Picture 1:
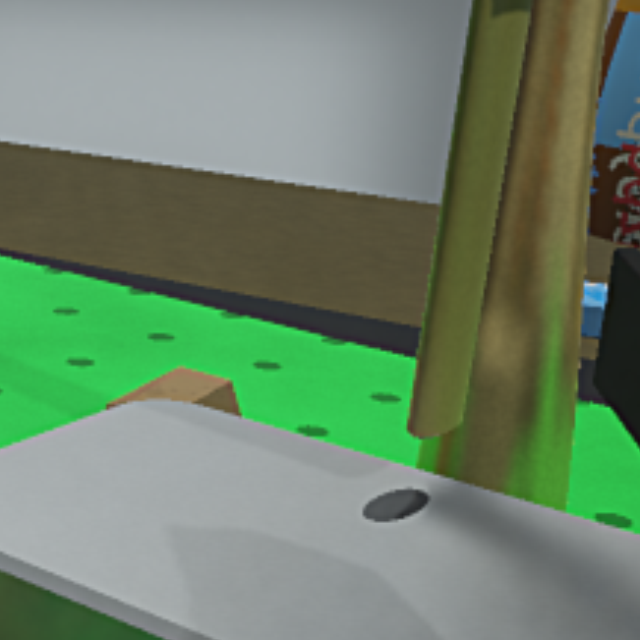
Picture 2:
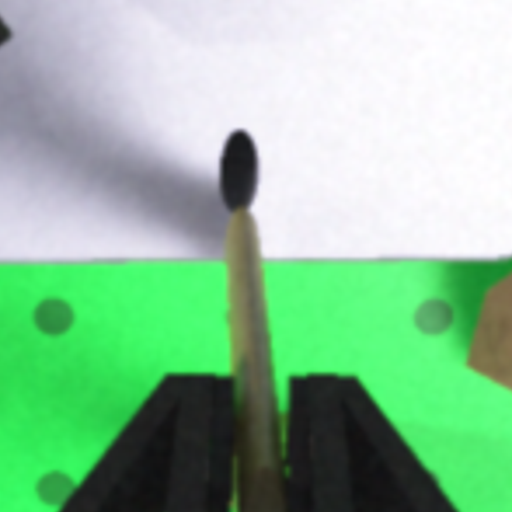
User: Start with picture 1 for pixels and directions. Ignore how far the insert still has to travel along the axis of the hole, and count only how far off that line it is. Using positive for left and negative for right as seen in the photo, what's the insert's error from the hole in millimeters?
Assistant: -3 mm

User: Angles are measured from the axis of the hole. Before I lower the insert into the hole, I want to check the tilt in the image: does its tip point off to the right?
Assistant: No

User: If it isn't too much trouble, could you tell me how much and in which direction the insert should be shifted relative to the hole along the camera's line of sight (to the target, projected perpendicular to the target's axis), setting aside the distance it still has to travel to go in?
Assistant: 6 mm toward the camera
